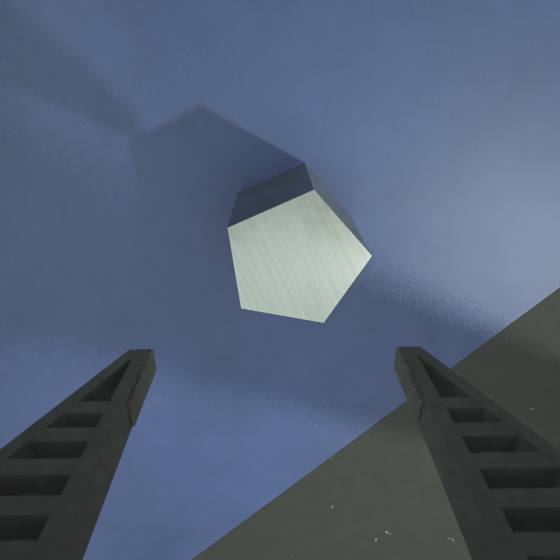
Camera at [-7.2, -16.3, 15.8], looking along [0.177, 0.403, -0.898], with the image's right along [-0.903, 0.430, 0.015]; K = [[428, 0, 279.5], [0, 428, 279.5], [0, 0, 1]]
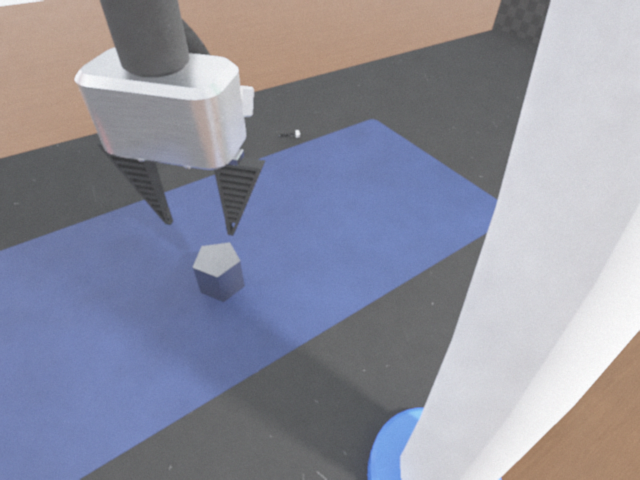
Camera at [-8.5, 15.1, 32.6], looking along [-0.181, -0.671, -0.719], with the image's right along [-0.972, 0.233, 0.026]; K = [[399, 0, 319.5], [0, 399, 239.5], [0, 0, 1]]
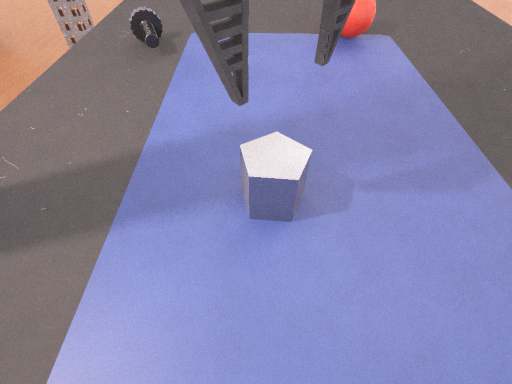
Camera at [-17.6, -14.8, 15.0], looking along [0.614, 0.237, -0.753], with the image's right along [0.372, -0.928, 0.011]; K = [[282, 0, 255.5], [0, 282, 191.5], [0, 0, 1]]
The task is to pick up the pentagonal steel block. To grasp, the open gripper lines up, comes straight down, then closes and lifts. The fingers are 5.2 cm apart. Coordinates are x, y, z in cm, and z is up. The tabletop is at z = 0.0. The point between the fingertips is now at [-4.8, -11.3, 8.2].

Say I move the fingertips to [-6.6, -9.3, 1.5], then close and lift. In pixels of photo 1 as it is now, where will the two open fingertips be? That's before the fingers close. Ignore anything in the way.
[270, 271] and [411, 270]

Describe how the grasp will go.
A finger hits the pentagonal steel block on the way in.
